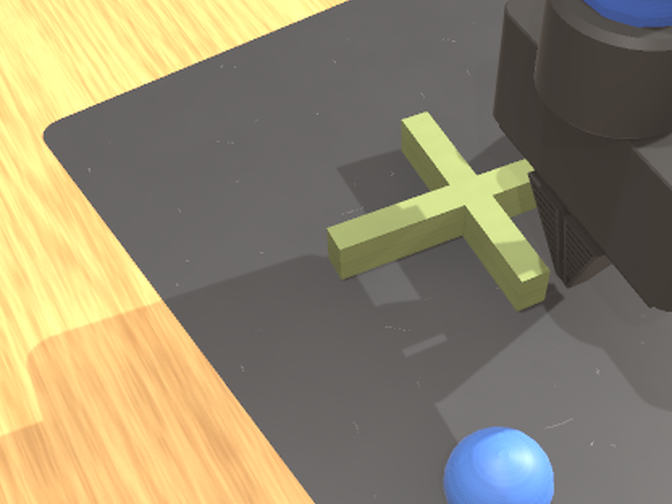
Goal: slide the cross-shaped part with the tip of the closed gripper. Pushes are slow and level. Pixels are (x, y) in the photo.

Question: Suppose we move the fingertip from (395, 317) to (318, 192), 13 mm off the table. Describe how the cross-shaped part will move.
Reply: It slides, and turns clockwise by about 35° (seen from above).
